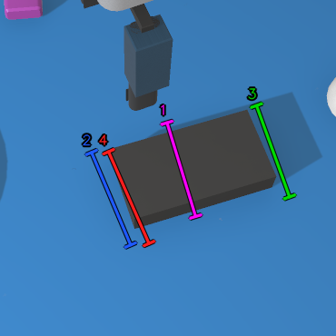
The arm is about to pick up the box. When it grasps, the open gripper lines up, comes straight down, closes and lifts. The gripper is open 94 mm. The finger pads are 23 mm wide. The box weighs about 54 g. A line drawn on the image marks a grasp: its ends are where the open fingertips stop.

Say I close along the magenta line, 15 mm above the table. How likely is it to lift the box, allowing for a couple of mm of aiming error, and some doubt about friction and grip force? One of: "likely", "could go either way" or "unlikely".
likely
